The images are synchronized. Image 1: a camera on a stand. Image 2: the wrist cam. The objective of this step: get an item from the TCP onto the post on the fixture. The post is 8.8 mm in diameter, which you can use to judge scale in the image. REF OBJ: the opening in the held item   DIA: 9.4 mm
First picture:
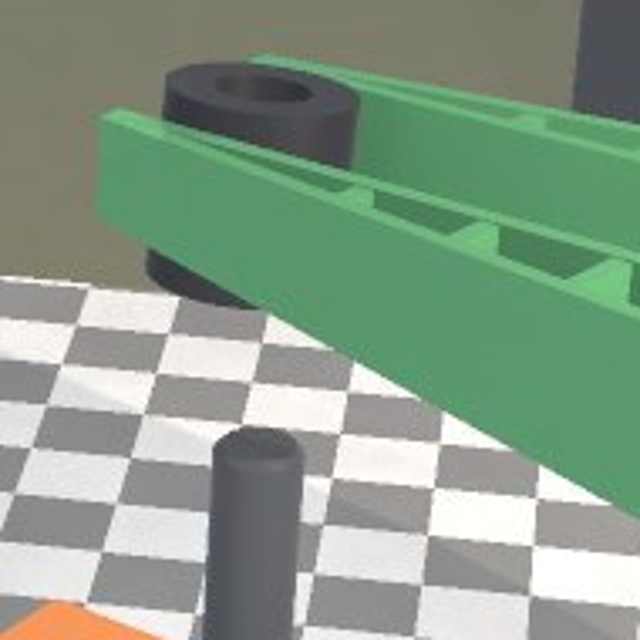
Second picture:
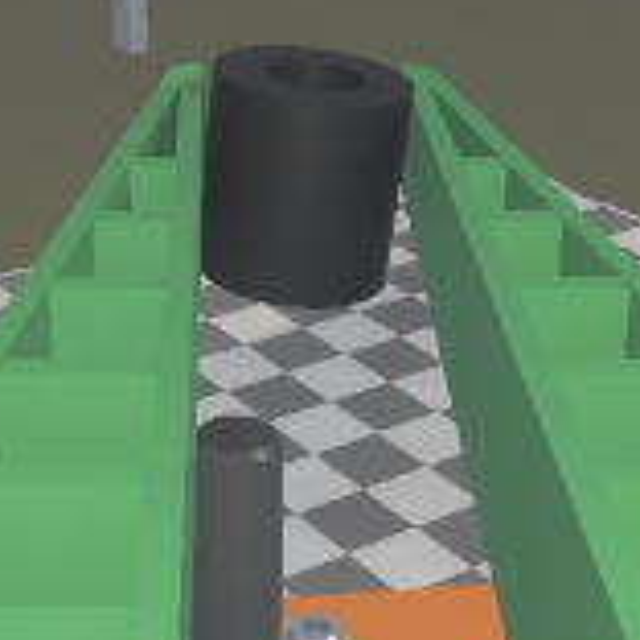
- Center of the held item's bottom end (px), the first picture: (240, 279)
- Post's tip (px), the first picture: (259, 443)
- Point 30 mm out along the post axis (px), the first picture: (278, 145)
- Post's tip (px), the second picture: (236, 433)
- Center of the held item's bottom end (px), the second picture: (288, 268)
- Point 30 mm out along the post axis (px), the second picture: (237, 119)
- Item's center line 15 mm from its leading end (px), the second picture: (309, 114)
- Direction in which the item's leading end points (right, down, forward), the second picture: [-0.12, 0.95, 0.30]
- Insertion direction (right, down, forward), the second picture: [0.00, 0.95, 0.32]
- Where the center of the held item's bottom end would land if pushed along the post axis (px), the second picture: (286, 394)
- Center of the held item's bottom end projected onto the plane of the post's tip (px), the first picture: (232, 403)
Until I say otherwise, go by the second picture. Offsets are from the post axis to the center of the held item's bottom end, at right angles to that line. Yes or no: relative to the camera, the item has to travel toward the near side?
Yes
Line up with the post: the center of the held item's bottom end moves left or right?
Left
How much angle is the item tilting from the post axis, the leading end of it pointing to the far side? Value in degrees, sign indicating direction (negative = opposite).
-1
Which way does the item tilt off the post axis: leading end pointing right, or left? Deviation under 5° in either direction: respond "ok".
Left
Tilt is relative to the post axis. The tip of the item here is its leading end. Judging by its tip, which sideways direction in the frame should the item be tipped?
Right
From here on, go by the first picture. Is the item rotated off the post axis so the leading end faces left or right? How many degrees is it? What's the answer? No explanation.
Left, 3°
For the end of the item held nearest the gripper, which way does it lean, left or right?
right
